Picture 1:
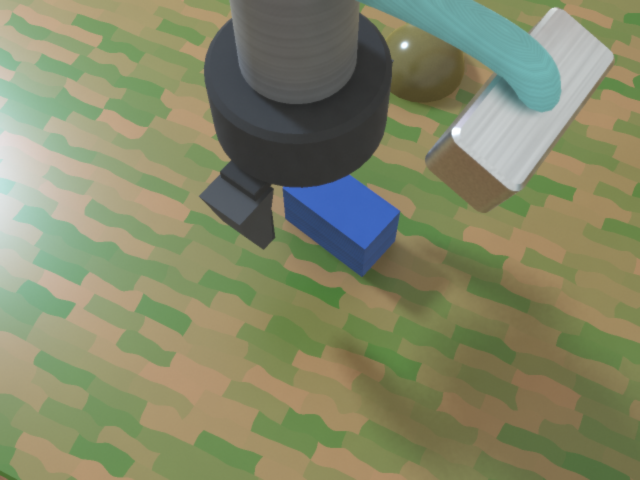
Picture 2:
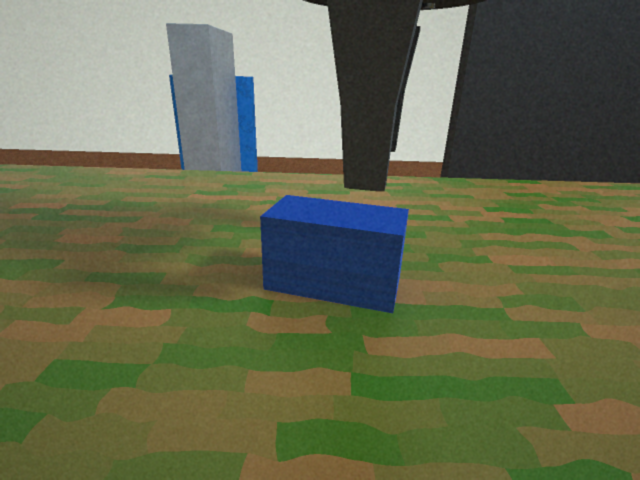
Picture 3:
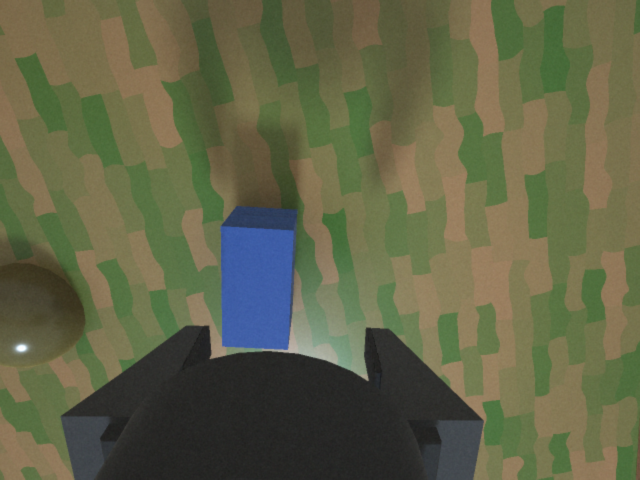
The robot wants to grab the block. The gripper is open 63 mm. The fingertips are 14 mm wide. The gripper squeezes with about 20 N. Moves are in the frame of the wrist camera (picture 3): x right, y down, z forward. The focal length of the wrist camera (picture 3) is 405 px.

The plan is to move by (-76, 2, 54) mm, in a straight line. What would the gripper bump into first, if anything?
The block

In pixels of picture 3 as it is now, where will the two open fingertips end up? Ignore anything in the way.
(97, 319) and (214, 321)
